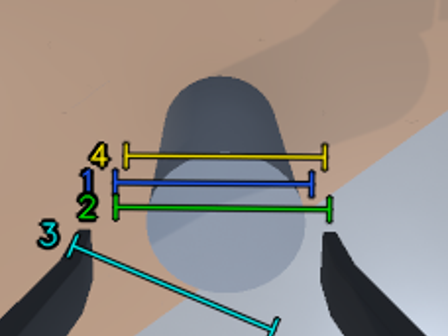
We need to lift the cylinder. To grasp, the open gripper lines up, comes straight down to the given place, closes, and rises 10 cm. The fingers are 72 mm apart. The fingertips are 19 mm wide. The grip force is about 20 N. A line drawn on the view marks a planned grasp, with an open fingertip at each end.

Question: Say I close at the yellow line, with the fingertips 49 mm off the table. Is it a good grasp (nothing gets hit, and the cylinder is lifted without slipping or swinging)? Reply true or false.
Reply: true
